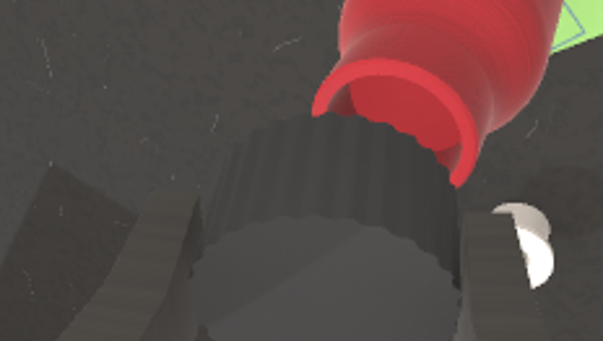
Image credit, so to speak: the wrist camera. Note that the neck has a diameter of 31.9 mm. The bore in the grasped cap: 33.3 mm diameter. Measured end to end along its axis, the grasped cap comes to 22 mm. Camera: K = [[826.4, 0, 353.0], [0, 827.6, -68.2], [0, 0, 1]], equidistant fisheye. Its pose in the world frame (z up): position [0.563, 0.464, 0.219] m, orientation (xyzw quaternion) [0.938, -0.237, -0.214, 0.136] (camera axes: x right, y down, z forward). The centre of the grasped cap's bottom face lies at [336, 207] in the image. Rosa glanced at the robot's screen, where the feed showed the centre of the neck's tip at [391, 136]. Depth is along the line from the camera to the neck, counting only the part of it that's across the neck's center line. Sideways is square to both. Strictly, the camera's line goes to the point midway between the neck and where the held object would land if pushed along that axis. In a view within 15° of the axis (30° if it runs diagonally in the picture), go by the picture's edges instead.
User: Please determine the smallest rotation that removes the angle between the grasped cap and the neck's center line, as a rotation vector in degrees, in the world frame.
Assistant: [-11, -12, 0]
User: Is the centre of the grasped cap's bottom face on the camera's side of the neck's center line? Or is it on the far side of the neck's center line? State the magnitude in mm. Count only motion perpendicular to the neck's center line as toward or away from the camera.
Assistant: 0 mm
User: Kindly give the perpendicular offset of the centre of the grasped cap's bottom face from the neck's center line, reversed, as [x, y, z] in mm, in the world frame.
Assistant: [1.3, -2.0, 0.0]
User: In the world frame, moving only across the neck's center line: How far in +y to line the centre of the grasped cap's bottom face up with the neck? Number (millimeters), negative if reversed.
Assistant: -2
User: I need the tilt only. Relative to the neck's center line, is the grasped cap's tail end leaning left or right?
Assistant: right
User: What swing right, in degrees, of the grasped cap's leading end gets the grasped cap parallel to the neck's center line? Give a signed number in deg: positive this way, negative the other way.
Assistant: 16
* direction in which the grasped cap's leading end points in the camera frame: [0.07, -0.43, 0.90]
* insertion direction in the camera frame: [0.34, -0.36, 0.87]
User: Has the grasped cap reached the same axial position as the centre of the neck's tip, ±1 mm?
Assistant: no
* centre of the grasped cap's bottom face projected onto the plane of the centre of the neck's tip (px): [380, 129]
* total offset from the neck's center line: 2 mm
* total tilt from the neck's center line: 16°
